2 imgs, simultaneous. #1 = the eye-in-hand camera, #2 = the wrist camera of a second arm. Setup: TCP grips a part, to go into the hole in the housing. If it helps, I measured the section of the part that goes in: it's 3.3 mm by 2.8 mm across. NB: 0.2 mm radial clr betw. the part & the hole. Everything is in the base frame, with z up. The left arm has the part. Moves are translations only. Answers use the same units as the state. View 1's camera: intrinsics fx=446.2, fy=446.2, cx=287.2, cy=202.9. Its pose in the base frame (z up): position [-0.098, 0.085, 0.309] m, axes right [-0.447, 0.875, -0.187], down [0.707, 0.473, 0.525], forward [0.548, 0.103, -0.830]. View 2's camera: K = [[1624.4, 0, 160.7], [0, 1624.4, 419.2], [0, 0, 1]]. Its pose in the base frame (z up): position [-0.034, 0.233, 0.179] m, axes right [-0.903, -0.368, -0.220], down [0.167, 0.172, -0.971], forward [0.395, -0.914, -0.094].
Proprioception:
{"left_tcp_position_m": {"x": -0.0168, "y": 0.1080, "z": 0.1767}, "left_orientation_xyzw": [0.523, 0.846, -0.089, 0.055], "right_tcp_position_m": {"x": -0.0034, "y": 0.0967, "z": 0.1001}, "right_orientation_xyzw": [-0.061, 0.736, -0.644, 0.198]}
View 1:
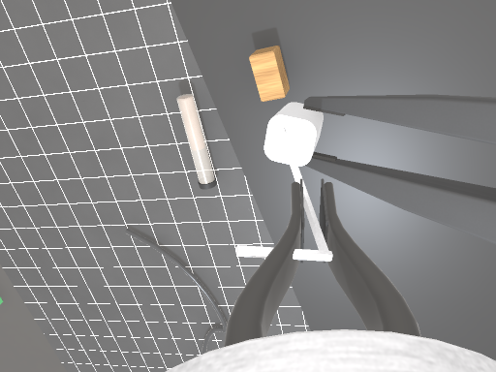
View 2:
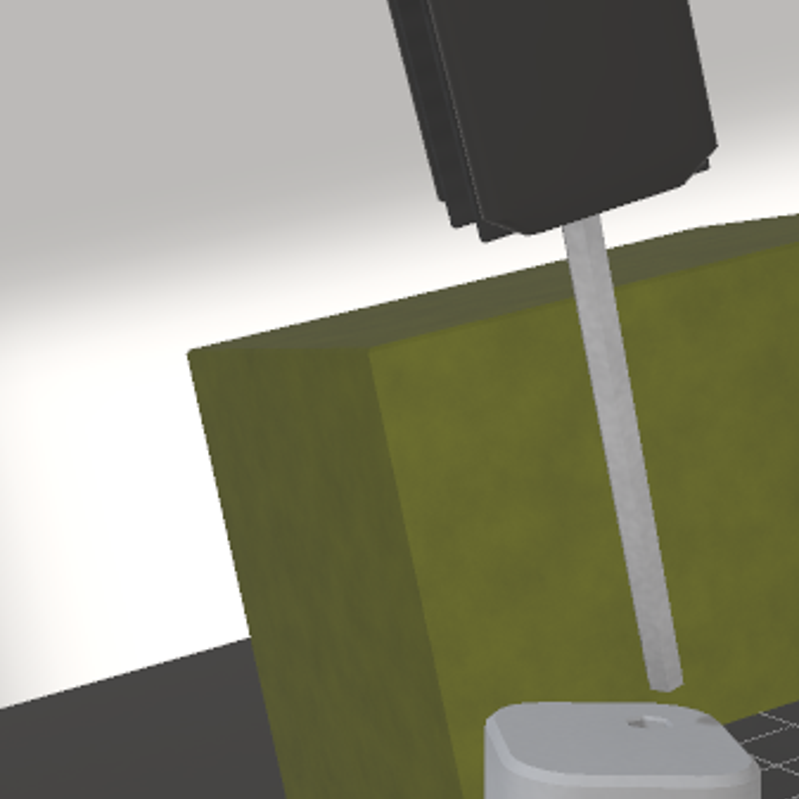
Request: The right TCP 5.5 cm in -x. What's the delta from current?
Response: {"x": -0.0550, "y": 0.0000, "z": 0.0000}

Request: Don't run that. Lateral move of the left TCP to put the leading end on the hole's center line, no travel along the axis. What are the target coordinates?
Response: {"x": -0.0155, "y": 0.1084, "z": 0.1770}
